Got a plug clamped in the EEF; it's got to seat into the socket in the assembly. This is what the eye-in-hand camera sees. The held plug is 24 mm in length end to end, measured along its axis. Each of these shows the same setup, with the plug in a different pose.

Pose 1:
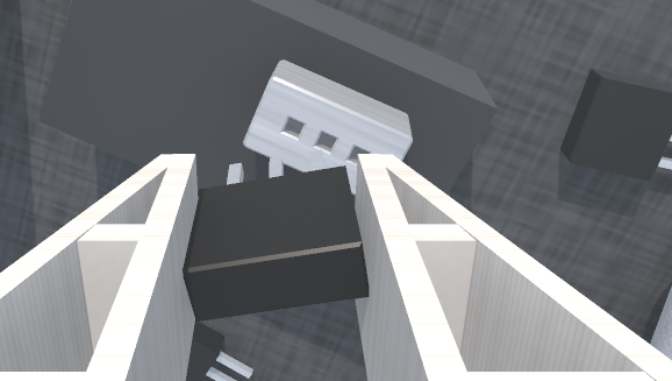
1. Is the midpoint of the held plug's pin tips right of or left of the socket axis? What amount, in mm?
5.7 mm left
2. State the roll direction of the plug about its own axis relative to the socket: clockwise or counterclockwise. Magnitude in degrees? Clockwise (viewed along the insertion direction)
32 degrees counterclockwise
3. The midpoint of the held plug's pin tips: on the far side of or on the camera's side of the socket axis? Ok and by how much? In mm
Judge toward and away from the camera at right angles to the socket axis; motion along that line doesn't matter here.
0.8 mm to the camera's side
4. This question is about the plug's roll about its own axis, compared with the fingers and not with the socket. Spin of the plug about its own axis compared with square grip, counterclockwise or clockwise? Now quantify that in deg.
10 degrees counterclockwise
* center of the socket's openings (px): [326, 142]

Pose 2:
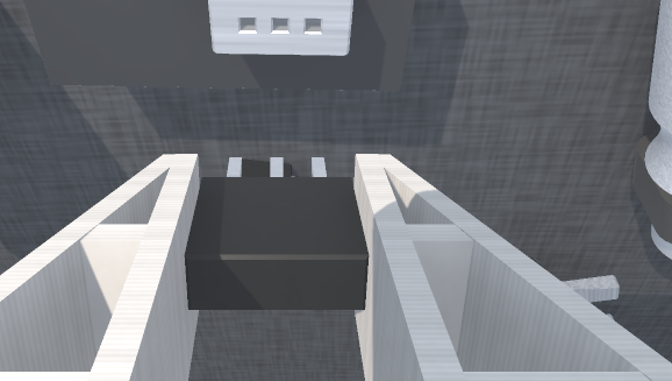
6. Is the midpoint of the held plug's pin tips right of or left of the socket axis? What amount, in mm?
0.4 mm right
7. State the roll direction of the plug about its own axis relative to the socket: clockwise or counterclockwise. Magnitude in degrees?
0 degrees
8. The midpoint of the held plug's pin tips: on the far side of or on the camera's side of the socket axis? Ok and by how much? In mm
1.6 mm to the far side
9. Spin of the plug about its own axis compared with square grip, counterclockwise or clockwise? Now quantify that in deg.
0 degrees
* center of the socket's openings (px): [280, 25]

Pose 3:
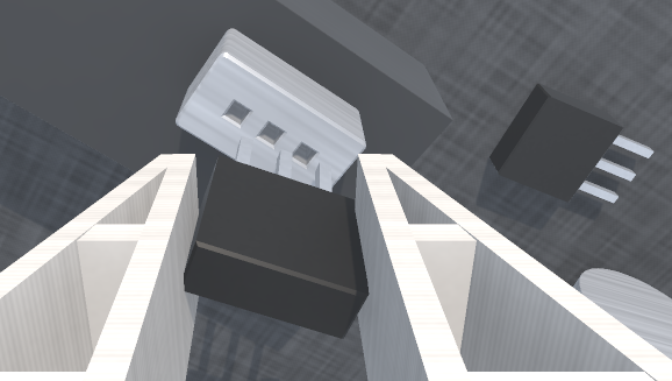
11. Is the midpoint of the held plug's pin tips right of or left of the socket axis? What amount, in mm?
1.8 mm right
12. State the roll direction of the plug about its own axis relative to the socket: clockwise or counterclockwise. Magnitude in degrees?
15 degrees counterclockwise
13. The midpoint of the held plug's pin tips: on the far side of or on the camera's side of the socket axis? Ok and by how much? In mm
1.7 mm to the far side
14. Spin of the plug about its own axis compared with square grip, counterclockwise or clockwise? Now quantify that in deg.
19 degrees clockwise
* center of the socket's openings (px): [271, 135]

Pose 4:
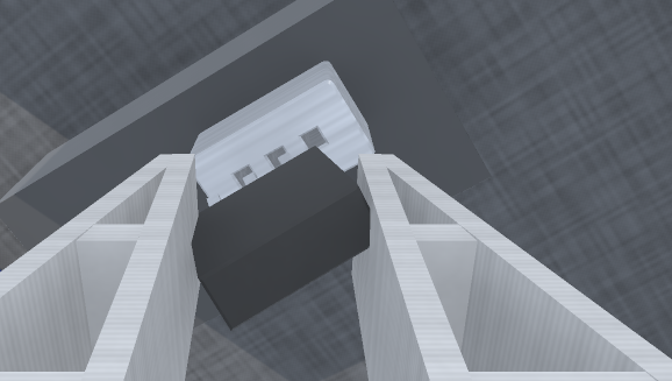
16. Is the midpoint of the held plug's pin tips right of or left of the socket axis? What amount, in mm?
3.2 mm left
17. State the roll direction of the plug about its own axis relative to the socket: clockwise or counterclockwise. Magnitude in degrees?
5 degrees clockwise
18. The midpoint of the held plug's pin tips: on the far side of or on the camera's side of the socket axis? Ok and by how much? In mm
2.5 mm to the far side
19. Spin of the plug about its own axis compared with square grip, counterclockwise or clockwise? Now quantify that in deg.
28 degrees counterclockwise
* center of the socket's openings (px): [279, 159]

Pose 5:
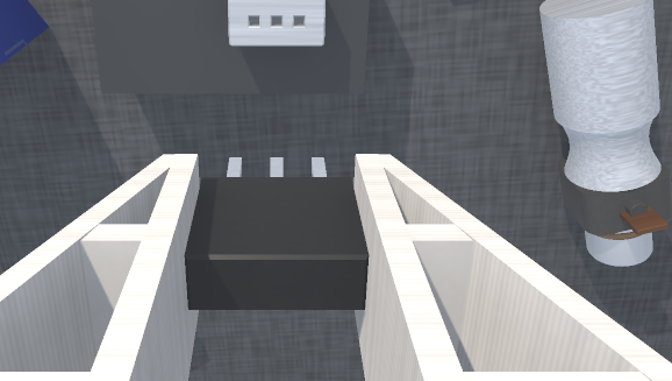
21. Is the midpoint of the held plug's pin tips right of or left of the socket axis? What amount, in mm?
0.0 mm
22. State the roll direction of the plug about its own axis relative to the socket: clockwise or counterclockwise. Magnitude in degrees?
0 degrees
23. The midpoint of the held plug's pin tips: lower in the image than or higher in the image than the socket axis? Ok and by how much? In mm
0.0 mm
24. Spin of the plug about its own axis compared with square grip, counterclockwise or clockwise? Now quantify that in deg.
0 degrees
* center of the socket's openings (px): [276, 21]

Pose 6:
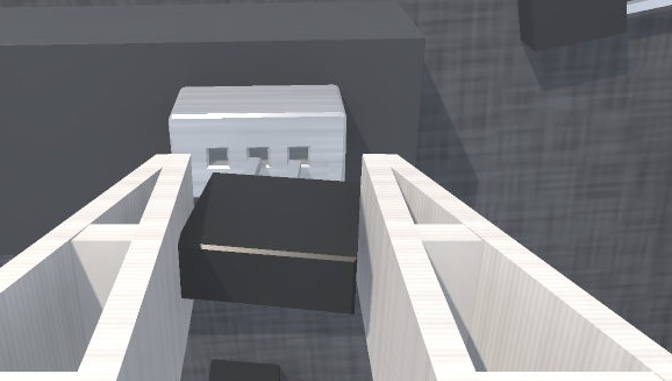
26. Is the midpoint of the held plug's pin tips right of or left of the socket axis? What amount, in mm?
4.6 mm right
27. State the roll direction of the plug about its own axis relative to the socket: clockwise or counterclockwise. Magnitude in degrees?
1 degree clockwise
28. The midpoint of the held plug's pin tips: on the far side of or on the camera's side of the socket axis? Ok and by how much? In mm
0.6 mm to the far side
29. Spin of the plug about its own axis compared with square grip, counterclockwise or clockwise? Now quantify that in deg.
0 degrees
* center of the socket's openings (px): [258, 157]

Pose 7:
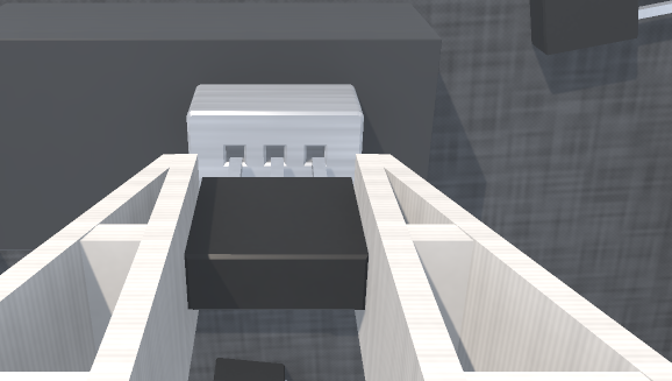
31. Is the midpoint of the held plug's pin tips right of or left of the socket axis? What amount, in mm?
0.2 mm right
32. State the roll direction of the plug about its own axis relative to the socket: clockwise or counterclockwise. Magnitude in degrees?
0 degrees
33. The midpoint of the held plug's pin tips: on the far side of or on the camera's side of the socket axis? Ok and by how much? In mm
0.3 mm to the far side
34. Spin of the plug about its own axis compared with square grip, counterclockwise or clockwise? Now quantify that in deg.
0 degrees
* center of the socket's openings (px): [275, 155]

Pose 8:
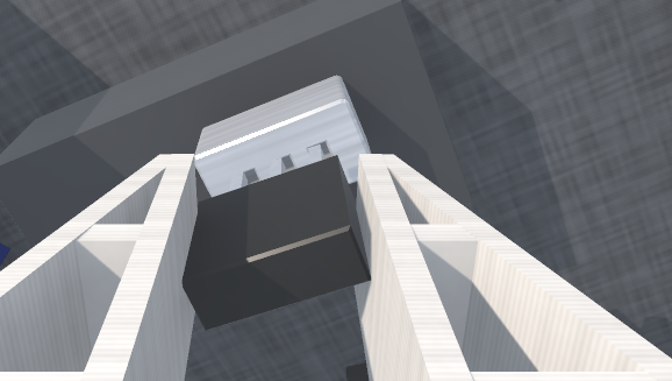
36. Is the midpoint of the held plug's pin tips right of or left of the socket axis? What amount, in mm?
0.9 mm left
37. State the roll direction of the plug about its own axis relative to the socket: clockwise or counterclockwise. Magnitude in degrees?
2 degrees clockwise
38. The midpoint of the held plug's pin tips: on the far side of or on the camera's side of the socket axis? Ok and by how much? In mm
2.3 mm to the camera's side
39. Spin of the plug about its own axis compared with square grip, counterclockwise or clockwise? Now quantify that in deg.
21 degrees counterclockwise
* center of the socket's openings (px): [284, 167]
